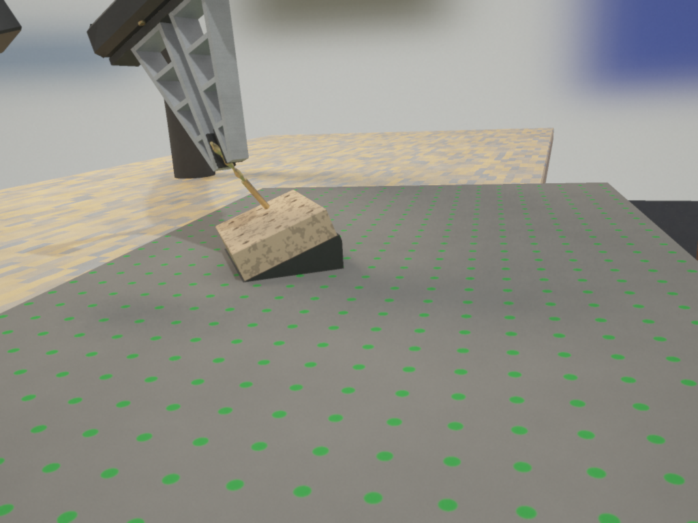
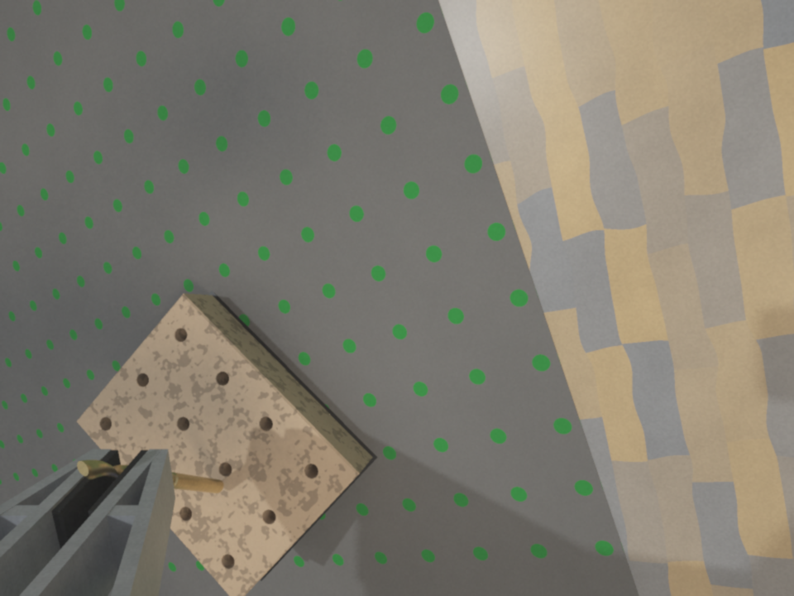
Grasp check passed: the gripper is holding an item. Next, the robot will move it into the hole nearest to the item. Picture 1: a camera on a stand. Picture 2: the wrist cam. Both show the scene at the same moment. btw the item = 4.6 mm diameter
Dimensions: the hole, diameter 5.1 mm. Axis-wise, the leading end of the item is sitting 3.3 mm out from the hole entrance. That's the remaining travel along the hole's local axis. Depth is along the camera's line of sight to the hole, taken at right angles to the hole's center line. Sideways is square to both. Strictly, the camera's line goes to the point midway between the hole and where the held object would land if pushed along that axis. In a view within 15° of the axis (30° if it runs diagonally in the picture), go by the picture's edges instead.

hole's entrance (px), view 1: (265, 214)
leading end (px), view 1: (267, 207)
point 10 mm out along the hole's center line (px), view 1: (259, 202)
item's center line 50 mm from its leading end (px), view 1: (224, 158)
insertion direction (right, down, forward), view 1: [0.36, 0.86, 0.35]
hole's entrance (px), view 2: (225, 469)
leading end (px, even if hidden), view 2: (218, 486)
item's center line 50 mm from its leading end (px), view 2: (122, 473)
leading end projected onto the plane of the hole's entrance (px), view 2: (223, 483)
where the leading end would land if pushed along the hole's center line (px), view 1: (269, 211)
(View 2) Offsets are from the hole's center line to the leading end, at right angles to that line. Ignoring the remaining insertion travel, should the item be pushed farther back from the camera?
No.
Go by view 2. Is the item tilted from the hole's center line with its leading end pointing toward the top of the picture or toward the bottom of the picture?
down
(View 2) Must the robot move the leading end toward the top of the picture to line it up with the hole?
yes
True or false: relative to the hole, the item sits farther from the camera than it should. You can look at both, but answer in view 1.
True
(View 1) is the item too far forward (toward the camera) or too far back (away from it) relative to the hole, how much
too far back, 3 mm
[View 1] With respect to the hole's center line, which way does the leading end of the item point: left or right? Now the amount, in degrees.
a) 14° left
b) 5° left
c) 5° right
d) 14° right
d
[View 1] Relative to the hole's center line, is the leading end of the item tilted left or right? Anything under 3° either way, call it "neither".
right
